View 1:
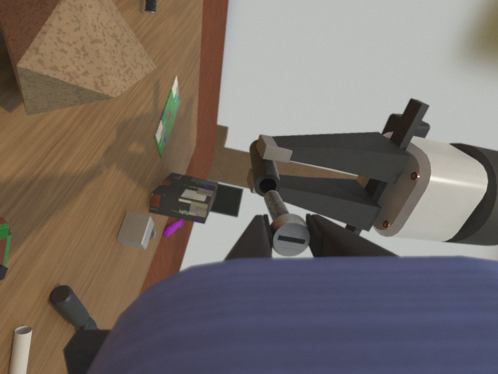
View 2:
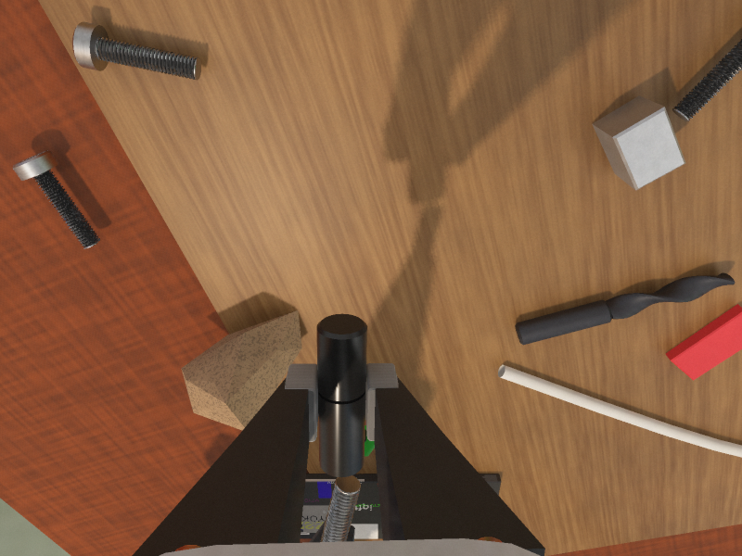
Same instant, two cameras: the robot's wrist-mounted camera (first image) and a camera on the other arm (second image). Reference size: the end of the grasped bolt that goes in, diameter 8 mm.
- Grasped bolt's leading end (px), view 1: (271, 197)
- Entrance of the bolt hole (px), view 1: (267, 186)
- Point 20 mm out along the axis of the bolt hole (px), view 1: (272, 209)
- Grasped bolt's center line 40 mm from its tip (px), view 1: (291, 238)
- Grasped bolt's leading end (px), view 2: (348, 483)
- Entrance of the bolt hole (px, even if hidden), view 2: (341, 460)
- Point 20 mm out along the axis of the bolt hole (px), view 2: (341, 510)
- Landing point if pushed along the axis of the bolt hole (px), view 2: (348, 465)
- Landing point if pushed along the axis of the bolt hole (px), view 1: (270, 190)

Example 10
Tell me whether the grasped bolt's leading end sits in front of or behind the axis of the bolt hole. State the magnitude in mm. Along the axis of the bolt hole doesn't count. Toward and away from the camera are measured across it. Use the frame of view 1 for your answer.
Behind, 2.6 mm

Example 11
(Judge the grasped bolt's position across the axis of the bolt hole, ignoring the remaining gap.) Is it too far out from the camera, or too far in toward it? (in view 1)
Too far out from the camera, 2.6 mm.

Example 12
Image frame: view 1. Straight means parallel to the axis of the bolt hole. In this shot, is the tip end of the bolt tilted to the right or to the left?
It's tilted to the left.

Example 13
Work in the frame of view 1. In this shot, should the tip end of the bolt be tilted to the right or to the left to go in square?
It should be tilted to the right.

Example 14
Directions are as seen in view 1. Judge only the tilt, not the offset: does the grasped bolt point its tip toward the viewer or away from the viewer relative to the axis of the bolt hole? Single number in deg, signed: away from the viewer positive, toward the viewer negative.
9

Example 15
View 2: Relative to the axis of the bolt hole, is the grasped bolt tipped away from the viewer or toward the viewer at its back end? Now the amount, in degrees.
Toward, 1 degree
